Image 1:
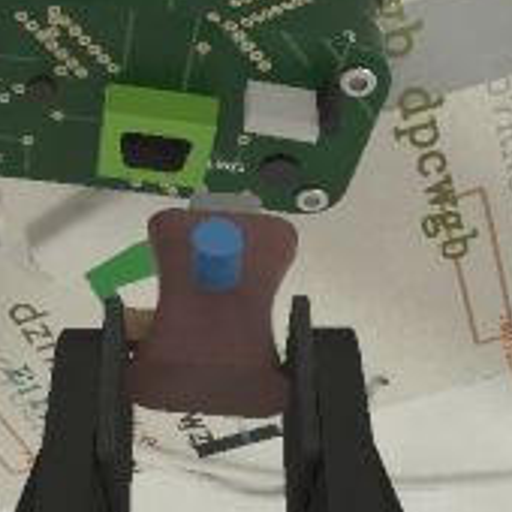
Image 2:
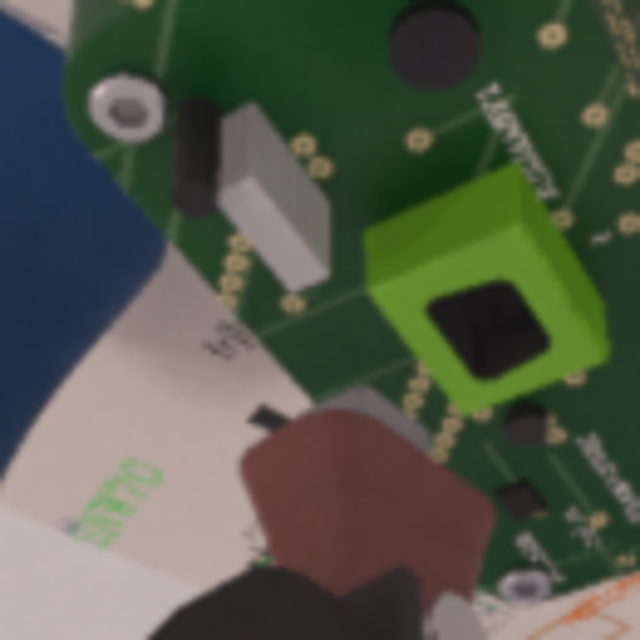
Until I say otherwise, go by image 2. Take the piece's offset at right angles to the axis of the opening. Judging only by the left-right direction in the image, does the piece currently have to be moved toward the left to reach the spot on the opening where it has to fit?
No

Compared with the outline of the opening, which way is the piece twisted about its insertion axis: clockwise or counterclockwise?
It's twisted counterclockwise.

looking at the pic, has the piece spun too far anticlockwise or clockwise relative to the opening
anticlockwise

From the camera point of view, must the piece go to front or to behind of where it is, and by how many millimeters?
To behind, 6.1 mm

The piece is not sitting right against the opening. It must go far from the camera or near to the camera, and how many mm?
Far from the camera, by 6.1 mm.

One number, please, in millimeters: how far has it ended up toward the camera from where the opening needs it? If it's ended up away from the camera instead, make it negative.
+6.1 mm

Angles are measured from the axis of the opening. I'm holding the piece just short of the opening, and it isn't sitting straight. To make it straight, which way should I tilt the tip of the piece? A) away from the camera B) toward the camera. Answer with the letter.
A
